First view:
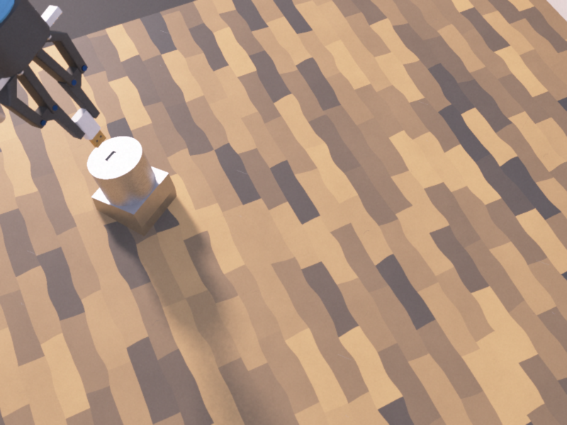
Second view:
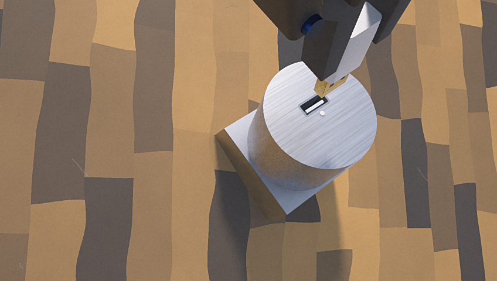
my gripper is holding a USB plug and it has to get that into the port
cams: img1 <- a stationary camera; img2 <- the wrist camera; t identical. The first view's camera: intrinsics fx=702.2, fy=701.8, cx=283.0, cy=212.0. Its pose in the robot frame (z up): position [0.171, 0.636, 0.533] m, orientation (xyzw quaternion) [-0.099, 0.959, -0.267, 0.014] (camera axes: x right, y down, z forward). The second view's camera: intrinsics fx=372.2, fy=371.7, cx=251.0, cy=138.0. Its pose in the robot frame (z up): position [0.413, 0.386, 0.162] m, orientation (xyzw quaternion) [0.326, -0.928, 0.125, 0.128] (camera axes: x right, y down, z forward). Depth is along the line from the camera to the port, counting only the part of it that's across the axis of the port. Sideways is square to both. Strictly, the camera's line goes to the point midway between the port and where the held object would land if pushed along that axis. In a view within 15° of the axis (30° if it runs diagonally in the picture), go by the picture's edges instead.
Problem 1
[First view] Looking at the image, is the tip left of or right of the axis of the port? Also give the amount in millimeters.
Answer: Left, 1.8 mm

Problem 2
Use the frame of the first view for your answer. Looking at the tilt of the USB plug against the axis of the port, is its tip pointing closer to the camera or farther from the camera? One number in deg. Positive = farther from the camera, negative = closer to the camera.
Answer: -5

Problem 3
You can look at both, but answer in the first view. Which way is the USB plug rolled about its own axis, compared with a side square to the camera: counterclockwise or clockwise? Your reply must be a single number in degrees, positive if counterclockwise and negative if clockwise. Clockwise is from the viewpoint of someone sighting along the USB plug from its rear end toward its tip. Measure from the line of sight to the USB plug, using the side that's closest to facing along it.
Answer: 24

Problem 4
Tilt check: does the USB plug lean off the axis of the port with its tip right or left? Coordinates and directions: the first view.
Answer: Right

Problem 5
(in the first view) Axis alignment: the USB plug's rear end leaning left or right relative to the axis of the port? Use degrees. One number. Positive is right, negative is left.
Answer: -8

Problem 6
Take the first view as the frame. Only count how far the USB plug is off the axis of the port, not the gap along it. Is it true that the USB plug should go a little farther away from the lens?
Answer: Yes

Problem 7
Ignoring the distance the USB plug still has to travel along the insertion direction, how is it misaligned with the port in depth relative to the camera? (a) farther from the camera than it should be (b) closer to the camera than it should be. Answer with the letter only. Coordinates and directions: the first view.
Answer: b

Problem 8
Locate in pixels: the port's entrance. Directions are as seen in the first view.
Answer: (110, 155)

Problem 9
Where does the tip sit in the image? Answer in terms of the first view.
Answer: (100, 142)

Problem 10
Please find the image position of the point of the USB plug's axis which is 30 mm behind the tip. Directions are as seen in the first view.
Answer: (81, 118)

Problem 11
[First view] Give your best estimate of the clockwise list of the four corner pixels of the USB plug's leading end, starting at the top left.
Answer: (103, 137), (106, 138), (98, 148), (94, 147)

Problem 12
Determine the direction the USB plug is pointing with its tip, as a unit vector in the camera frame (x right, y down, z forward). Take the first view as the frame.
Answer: [0.35, 0.59, 0.73]

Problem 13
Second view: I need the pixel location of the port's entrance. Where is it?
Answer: (314, 103)

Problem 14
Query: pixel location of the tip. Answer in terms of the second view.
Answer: (329, 86)

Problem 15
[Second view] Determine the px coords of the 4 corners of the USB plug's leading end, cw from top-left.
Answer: (313, 90), (337, 73), (345, 82), (321, 98)

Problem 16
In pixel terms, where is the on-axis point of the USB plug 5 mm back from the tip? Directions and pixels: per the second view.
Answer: (332, 78)

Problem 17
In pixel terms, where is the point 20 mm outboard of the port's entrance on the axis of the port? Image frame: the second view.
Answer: (332, 79)

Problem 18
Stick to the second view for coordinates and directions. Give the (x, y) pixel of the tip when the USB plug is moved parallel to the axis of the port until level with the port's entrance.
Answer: (311, 109)

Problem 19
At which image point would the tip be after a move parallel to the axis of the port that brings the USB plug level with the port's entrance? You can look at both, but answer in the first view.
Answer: (109, 158)
